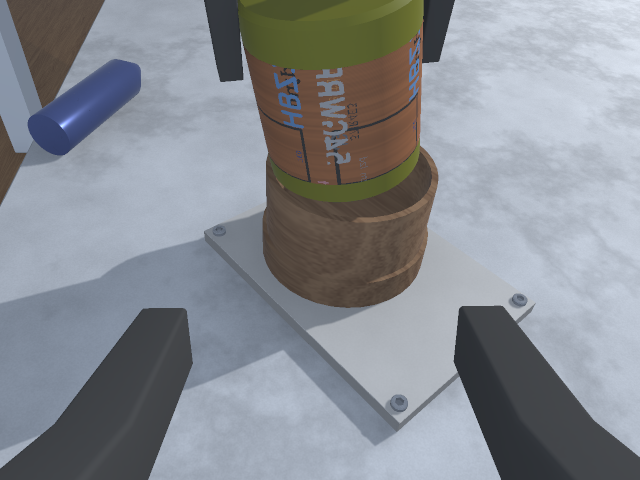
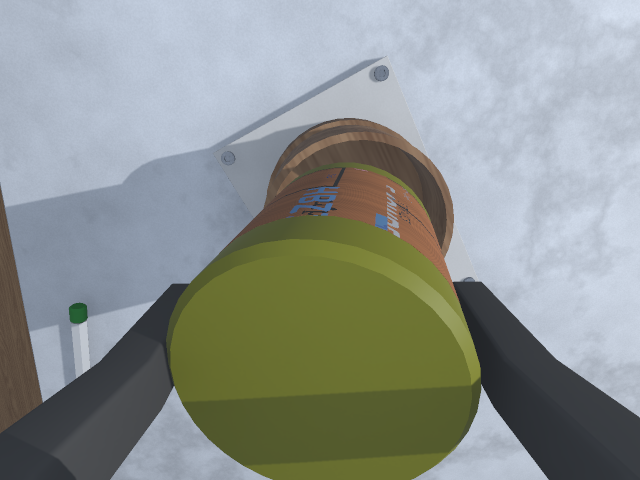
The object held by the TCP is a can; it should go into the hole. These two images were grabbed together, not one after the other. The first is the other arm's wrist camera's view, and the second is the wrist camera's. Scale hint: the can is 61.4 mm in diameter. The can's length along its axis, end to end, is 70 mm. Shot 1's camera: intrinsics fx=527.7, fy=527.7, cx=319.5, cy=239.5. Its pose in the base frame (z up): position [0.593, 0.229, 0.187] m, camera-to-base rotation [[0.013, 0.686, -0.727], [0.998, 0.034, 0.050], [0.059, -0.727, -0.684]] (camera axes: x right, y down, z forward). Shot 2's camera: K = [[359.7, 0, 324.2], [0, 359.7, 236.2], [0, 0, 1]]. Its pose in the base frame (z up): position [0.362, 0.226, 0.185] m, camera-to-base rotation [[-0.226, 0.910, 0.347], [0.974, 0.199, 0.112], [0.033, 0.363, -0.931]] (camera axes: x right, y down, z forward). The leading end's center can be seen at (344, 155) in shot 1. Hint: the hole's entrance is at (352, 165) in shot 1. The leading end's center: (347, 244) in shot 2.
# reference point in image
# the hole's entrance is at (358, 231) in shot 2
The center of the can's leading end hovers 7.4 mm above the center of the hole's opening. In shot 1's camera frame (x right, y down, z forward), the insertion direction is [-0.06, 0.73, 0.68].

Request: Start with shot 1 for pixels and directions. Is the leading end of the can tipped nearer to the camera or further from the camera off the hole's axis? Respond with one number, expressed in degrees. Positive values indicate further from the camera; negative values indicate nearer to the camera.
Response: 5
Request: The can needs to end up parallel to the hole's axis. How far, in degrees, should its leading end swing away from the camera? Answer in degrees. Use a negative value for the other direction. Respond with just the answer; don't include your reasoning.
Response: -5
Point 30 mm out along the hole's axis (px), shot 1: (360, 102)
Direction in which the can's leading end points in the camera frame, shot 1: [0.12, 0.68, 0.73]
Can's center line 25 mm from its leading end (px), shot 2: (339, 277)
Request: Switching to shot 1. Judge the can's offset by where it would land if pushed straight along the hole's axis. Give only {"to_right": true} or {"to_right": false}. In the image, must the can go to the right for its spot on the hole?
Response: {"to_right": true}
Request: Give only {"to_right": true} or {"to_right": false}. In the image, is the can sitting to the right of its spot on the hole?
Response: {"to_right": false}
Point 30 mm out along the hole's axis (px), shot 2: (369, 265)
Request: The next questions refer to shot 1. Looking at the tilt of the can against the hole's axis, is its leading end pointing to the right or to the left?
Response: Right
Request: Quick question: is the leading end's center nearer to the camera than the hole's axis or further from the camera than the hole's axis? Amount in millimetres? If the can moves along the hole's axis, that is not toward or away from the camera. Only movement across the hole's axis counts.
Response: 3.9 mm nearer
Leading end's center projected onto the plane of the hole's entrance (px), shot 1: (343, 169)
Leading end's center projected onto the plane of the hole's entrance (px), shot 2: (345, 237)
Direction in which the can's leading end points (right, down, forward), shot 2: [0.15, -0.38, 0.91]
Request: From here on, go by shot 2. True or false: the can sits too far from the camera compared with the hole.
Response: True
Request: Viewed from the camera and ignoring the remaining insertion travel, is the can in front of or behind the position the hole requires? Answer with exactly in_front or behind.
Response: behind
